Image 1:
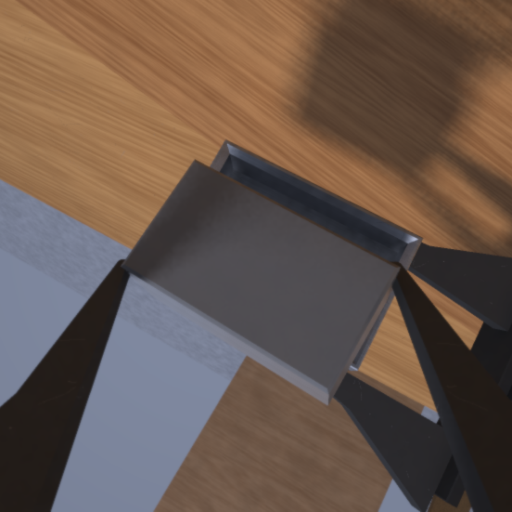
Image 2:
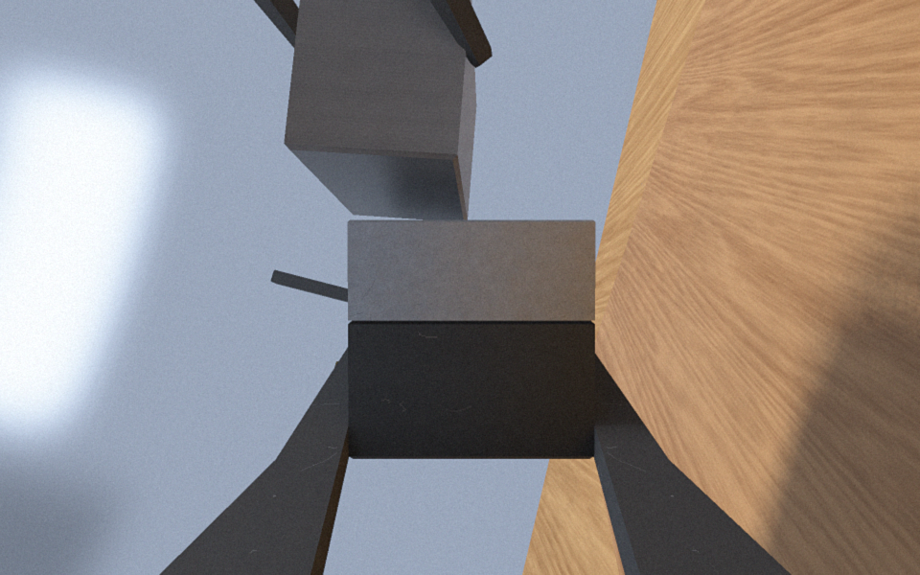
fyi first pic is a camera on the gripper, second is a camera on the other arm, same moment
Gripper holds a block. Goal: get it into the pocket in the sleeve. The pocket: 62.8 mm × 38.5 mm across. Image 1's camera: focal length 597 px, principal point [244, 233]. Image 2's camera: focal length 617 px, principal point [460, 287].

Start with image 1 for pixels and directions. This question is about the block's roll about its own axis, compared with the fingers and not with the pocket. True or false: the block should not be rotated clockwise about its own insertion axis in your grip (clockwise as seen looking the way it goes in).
True

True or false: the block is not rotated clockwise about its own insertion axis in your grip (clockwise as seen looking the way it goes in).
False

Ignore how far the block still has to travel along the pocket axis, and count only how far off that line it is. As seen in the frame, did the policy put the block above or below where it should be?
Below

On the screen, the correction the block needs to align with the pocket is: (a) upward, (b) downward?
(a) upward

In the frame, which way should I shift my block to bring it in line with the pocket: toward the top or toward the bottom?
top

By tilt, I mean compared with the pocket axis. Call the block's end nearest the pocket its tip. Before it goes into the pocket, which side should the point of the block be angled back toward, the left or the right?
It should be angled back toward the left.

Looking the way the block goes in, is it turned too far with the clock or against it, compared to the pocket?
With it

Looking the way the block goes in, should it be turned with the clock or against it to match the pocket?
Against it

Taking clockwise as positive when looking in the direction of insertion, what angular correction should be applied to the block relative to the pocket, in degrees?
-3°

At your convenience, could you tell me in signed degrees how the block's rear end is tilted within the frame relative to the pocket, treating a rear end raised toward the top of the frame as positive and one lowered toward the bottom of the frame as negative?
+7°

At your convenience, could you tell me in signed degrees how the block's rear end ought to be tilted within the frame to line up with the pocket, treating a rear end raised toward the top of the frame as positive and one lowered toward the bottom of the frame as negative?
-7°

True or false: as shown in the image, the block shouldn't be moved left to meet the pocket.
True

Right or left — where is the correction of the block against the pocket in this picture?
Right
